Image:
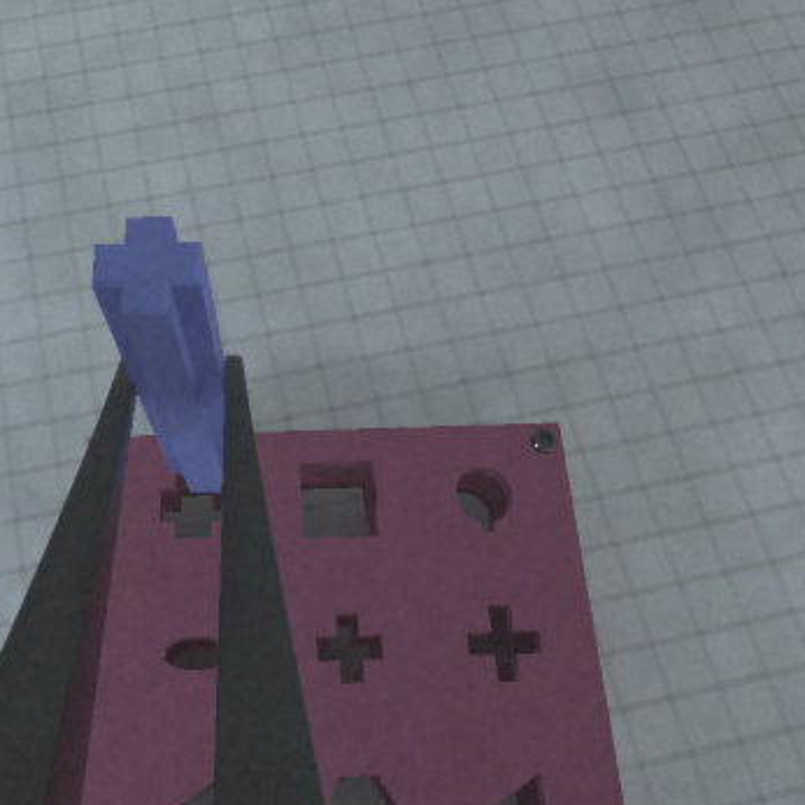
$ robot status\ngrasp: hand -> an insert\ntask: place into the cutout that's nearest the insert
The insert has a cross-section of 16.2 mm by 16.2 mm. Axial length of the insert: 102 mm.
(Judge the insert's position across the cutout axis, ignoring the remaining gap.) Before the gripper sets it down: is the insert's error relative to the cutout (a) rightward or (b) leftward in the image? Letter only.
a
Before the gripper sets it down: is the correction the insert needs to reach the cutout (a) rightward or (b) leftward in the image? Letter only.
b
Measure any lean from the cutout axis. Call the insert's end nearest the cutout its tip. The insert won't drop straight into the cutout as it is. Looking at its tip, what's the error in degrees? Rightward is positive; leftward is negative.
+3°
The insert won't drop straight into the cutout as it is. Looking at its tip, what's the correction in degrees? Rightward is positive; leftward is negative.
-3°
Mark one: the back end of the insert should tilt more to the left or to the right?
right
